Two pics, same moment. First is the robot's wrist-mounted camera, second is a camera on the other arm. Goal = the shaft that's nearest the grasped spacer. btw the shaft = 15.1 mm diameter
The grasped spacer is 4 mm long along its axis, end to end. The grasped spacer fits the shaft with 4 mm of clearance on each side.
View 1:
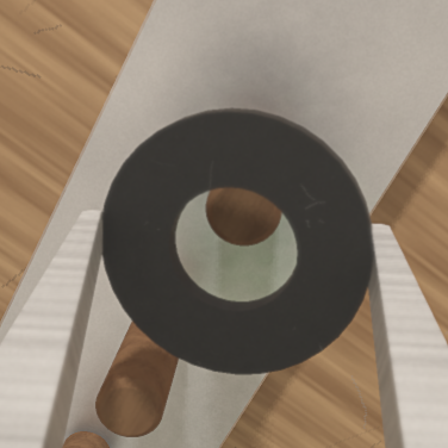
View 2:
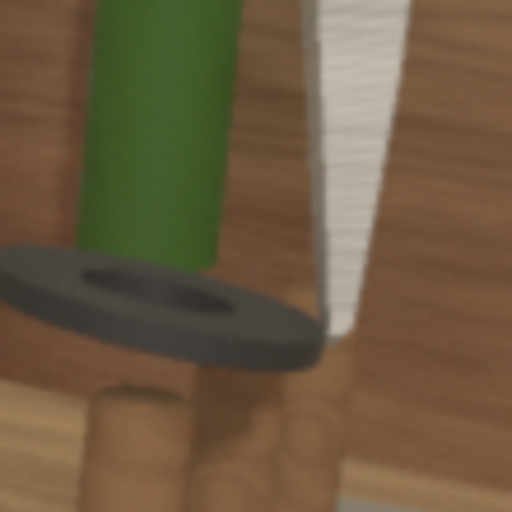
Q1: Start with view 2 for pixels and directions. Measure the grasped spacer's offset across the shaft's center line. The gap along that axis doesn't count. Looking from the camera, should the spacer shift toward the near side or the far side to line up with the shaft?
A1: Near side

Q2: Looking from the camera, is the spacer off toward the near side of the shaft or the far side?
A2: Far side

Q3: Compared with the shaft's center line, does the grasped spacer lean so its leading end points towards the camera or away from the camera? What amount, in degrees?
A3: 1° towards

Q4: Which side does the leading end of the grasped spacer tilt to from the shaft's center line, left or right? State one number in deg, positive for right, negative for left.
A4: -7

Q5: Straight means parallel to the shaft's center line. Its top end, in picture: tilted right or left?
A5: right
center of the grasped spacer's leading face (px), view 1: [236, 243]
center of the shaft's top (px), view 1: [243, 211]
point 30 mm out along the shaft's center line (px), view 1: [233, 266]
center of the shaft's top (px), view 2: [142, 395]
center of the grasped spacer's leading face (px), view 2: [151, 321]
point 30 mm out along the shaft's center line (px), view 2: [165, 184]
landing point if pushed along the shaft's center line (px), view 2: [144, 390]
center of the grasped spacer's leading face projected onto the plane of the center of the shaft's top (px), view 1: [239, 226]
